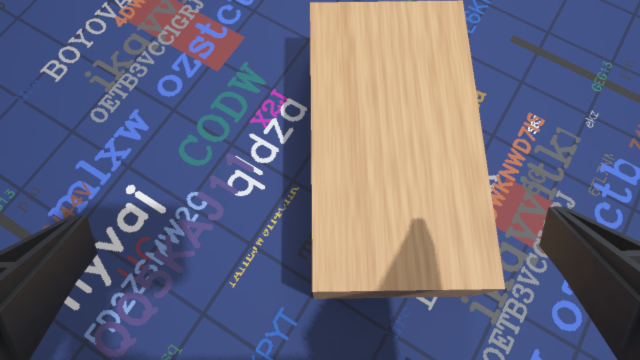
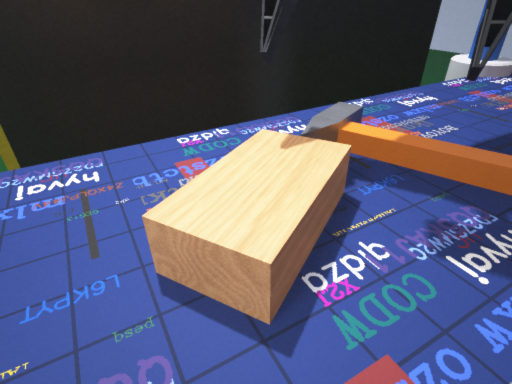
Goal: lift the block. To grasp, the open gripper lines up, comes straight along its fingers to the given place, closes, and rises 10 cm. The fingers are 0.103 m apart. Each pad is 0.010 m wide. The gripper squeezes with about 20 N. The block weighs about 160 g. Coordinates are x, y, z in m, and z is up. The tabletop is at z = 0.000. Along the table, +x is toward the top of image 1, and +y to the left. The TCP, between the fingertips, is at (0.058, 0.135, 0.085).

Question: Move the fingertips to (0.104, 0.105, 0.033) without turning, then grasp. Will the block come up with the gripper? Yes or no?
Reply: Yes
